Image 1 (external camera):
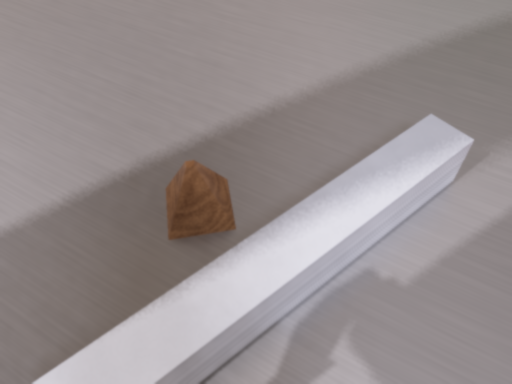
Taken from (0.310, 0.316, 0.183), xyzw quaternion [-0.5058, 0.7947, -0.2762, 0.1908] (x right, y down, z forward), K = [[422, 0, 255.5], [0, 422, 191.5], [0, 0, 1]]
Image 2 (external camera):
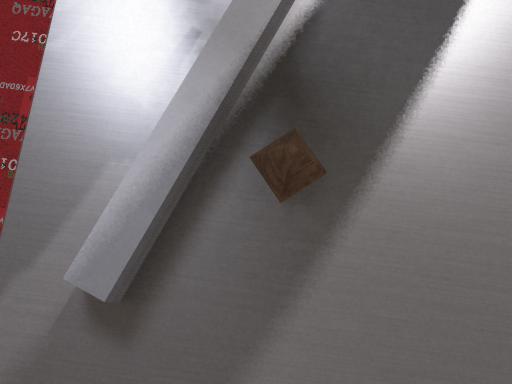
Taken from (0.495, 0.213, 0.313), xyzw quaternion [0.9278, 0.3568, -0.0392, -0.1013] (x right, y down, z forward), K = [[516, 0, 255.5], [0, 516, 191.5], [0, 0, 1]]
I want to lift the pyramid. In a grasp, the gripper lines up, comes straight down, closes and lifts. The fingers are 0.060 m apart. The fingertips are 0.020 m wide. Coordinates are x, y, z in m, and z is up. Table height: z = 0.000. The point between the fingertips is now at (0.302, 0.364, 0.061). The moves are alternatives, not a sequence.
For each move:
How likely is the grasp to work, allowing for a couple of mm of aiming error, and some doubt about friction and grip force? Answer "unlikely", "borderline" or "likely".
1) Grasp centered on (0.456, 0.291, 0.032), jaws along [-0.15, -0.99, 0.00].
borderline
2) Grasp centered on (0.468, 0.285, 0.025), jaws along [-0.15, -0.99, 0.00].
unlikely
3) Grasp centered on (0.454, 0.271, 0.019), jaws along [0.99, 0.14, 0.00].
unlikely
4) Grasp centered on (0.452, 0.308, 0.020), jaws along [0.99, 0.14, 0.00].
unlikely
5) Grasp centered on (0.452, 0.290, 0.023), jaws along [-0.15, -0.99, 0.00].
likely
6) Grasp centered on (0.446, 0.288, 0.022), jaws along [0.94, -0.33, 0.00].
likely
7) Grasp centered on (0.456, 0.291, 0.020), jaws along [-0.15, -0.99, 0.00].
likely
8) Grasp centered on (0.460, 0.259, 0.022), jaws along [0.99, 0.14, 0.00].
unlikely
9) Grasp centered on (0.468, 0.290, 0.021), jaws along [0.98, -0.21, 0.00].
likely
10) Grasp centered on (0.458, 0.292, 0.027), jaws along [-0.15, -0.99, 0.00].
likely
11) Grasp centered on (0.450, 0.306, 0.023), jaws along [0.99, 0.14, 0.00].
unlikely
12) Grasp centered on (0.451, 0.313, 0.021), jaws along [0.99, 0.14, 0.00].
unlikely
